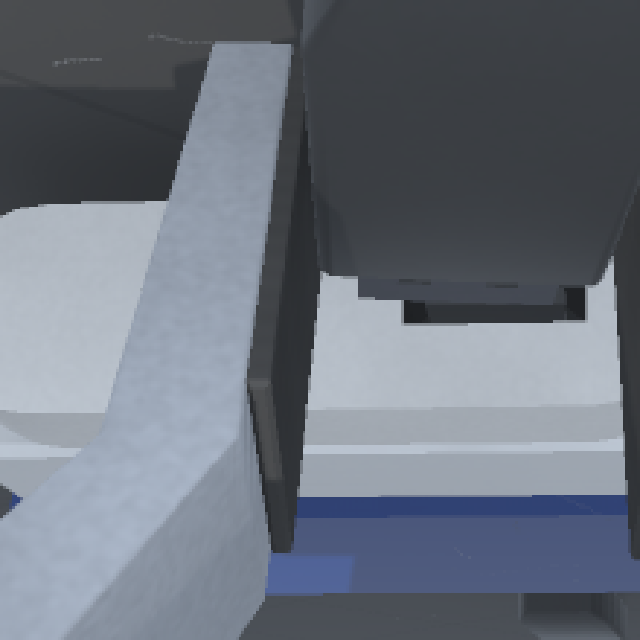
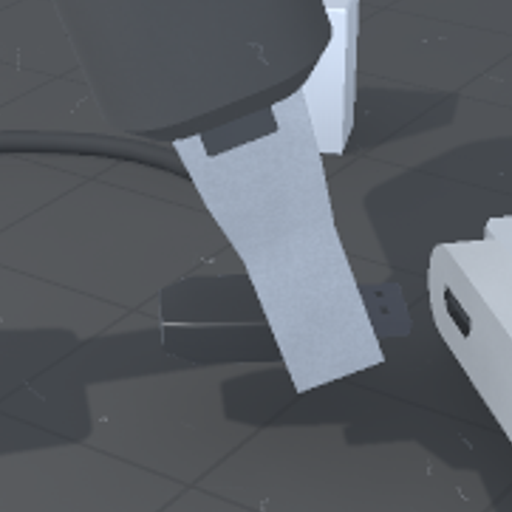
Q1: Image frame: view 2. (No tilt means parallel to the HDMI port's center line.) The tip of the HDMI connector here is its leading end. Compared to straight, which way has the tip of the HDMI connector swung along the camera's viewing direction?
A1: Toward the camera

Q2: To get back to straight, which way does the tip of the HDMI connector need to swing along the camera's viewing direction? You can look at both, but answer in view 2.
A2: Away from the camera

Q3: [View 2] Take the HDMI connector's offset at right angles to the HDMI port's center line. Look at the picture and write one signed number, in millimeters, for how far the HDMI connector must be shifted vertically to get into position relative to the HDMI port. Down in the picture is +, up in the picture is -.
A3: +1.2 mm

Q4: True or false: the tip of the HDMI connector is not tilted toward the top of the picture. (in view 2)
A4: True

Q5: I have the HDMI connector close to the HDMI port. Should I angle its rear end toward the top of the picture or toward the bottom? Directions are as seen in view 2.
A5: Bottom

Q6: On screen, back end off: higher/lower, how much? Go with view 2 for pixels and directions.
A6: Higher, 4.2°

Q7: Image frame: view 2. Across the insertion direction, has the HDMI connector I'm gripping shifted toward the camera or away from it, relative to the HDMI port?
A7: It has shifted toward the camera.
